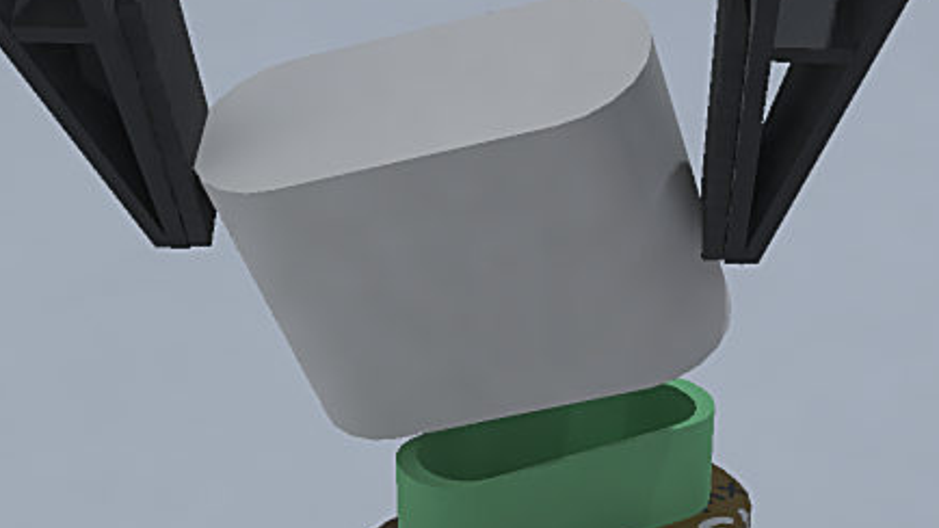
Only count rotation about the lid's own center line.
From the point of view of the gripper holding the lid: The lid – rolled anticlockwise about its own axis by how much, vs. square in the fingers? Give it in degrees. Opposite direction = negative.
2.6
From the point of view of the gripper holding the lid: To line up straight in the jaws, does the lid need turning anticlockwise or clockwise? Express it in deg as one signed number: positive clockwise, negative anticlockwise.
2.6
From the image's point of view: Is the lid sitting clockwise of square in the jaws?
No
